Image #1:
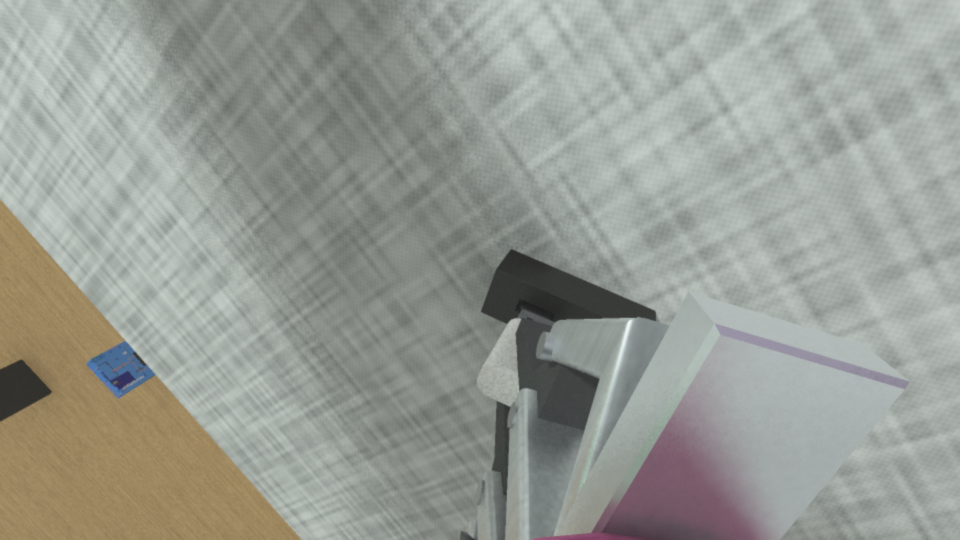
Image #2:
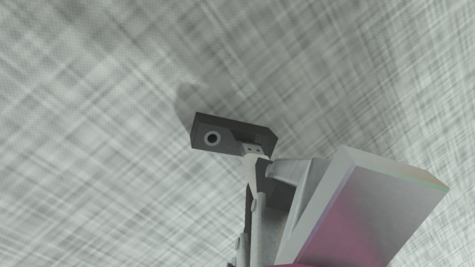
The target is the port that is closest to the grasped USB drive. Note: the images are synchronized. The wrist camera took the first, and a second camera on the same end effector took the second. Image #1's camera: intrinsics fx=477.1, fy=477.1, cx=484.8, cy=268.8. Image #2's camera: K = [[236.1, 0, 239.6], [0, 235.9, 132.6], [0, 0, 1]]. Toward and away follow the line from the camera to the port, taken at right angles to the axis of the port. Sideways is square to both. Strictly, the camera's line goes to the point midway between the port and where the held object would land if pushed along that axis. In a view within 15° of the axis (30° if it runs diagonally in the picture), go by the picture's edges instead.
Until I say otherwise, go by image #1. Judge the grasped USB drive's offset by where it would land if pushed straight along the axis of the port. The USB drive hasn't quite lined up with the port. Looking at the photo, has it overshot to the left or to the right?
It has overshot to the right.

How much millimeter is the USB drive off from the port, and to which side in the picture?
2.2 mm to the right

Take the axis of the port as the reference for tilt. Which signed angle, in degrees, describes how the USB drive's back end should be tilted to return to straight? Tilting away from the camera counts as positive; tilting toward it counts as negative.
+9°
